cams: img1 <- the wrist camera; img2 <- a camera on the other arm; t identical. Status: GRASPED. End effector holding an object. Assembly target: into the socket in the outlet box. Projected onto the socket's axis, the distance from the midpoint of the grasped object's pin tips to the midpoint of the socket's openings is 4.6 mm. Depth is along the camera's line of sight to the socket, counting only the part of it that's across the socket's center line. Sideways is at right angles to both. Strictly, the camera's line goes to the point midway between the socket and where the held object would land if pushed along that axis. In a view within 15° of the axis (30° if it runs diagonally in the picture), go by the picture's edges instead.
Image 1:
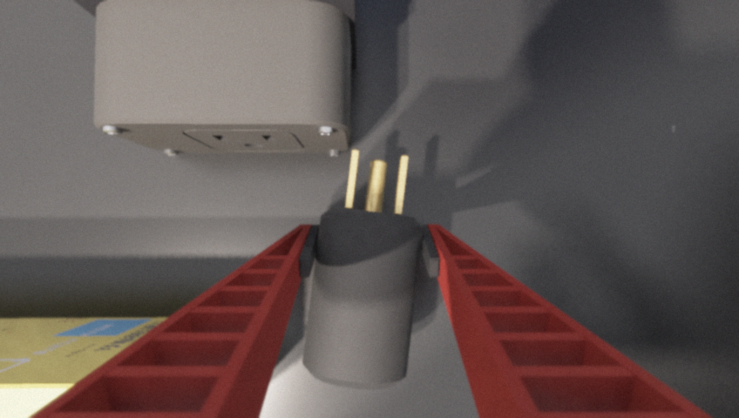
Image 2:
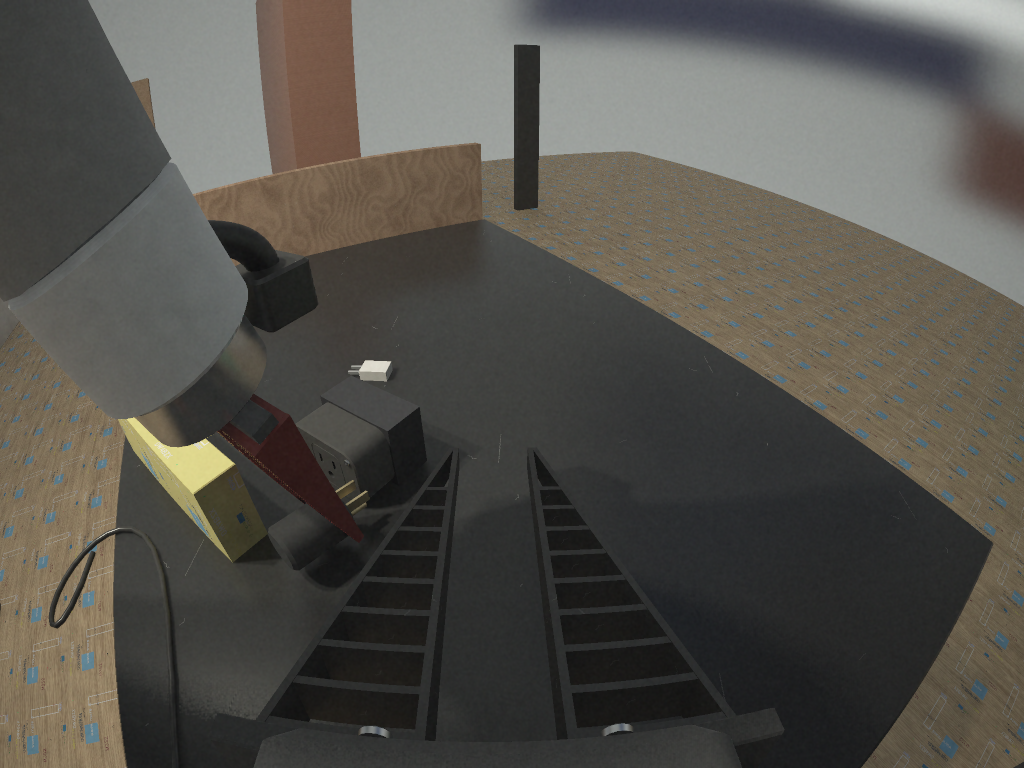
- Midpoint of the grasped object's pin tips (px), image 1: (379, 157)
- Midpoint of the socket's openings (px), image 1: (249, 141)
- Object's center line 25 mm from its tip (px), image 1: (368, 248)
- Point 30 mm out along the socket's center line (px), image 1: (248, 250)
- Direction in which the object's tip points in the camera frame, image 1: [0.12, -0.99, 0.05]
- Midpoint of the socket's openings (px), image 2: (329, 467)
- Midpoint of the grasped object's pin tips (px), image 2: (363, 495)
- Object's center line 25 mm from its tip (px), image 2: (328, 518)
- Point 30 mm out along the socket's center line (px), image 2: (293, 495)
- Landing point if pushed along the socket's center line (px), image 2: (368, 490)
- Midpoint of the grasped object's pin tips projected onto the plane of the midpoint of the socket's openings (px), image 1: (379, 141)
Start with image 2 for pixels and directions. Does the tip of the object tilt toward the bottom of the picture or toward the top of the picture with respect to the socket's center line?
Down
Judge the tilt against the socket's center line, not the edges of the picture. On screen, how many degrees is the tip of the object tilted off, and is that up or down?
5.6°, down
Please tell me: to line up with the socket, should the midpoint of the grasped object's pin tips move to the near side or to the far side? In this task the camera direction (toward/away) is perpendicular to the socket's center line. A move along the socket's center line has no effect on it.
Far side
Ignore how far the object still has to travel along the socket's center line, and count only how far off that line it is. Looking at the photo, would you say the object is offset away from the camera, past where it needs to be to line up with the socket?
No
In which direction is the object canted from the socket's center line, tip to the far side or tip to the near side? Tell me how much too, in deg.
Near side, 4.0°
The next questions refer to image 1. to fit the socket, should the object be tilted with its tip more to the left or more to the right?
left
